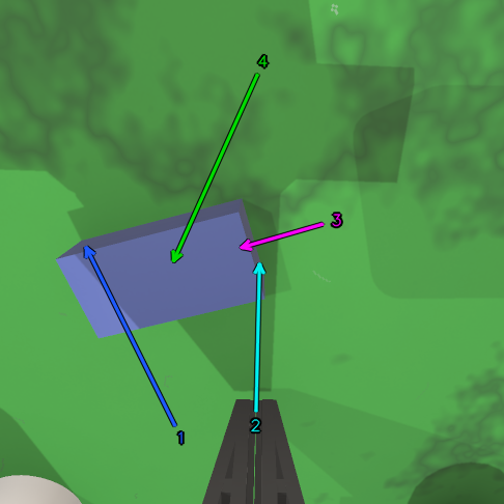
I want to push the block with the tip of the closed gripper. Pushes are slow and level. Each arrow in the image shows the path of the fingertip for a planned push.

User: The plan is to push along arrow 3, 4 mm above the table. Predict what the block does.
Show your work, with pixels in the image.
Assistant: The push goes from [322, 224] to [241, 247].
In the image, it goes mostly left.
The center of mass is at [169, 268].
The push's line passes through the center of mass.
Pushing left, through the center of mass, slides it with almost no turn.
Answer: It slides along with almost no turn.
